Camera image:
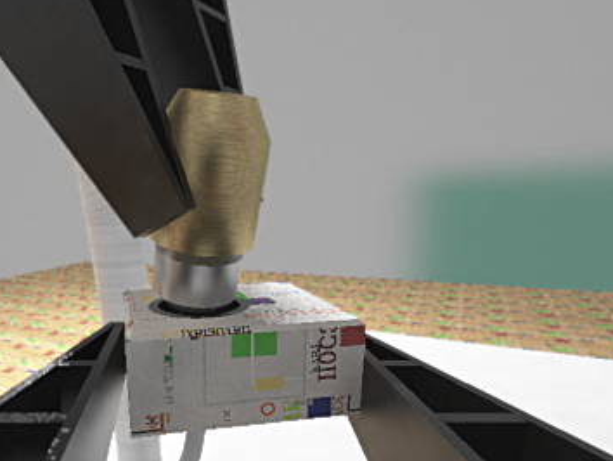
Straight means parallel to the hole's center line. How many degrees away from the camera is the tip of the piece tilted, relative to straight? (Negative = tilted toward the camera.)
14°

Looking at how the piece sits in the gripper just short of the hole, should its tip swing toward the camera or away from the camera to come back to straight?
Its tip should swing 14° toward the camera.

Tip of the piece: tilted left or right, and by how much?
Left by 7°

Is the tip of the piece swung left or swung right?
It's swung left.

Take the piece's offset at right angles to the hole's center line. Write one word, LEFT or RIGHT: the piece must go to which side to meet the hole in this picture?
RIGHT
